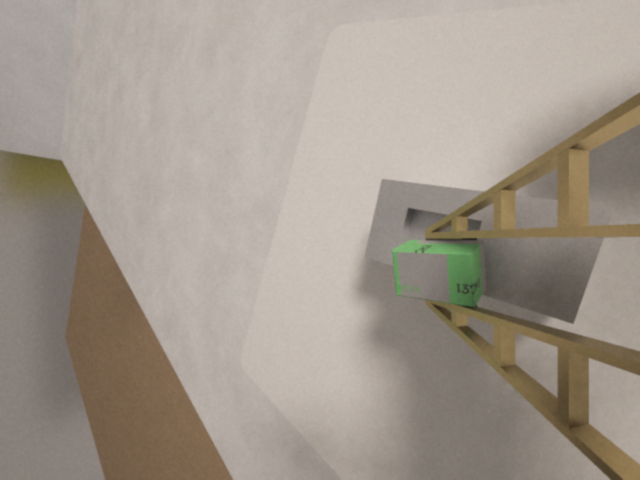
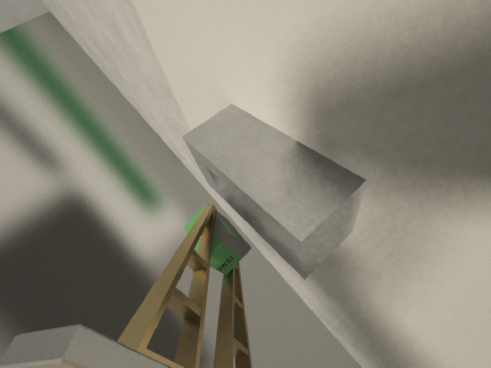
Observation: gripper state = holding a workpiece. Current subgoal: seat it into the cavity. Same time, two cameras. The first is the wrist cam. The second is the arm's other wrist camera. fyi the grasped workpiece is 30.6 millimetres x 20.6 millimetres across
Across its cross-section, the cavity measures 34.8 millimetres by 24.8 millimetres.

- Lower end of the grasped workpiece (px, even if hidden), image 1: (446, 262)
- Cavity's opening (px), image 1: (435, 238)
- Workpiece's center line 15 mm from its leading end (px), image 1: (434, 272)
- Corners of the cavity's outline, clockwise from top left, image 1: (407, 207), (481, 220), (467, 273), (396, 253)
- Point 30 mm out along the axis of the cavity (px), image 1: (414, 238)
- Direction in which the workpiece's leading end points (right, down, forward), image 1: [0.65, -0.22, 0.72]
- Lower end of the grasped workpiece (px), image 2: (228, 224)
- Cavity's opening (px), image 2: (229, 195)
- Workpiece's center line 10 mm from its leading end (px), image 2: (216, 237)
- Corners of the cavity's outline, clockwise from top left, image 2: (206, 166), (242, 200), (252, 224), (218, 191)
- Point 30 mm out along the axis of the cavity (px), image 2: (186, 229)
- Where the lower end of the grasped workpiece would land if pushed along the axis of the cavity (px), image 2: (242, 213)
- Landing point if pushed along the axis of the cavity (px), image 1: (451, 260)

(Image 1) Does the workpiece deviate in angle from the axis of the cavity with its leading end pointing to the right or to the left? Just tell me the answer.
Right

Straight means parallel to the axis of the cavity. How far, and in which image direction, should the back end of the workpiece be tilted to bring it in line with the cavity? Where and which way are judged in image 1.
4° to the right

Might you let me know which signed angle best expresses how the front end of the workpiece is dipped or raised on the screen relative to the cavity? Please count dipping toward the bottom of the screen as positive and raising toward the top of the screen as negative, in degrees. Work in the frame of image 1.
-13°

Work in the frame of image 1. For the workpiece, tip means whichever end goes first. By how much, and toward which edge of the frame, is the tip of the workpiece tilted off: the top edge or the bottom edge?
13° toward the top edge

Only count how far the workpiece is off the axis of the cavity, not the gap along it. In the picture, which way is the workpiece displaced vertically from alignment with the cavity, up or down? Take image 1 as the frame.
Down

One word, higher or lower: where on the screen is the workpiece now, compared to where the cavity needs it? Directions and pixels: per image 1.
lower

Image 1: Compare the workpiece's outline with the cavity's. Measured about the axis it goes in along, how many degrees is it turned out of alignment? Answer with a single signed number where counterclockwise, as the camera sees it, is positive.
+14 degrees

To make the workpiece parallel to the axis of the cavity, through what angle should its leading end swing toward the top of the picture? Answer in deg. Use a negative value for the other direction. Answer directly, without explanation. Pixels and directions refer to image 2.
-7
